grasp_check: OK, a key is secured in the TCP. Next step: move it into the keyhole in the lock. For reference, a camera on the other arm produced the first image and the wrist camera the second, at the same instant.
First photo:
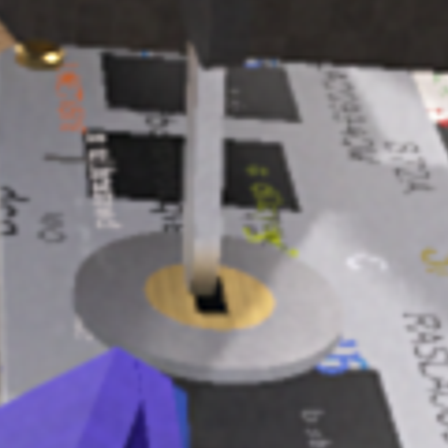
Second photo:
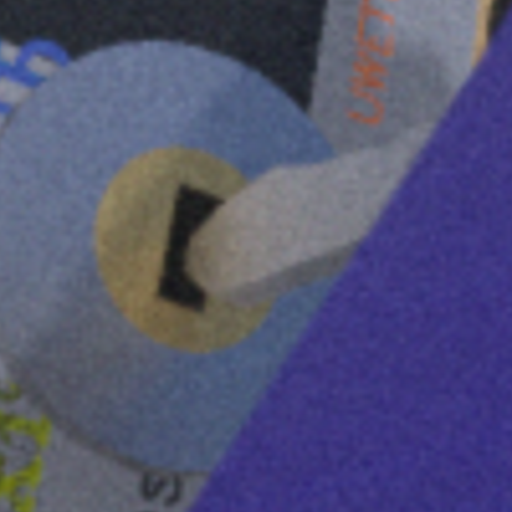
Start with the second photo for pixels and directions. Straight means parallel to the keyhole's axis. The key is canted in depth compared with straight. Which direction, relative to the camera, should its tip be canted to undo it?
Away from the camera
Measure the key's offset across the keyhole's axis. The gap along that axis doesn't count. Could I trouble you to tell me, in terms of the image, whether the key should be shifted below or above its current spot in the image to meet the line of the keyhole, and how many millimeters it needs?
Above, 1 mm
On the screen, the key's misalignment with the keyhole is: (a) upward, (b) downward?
(b) downward
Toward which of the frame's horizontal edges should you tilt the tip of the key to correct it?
Toward the bottom edge
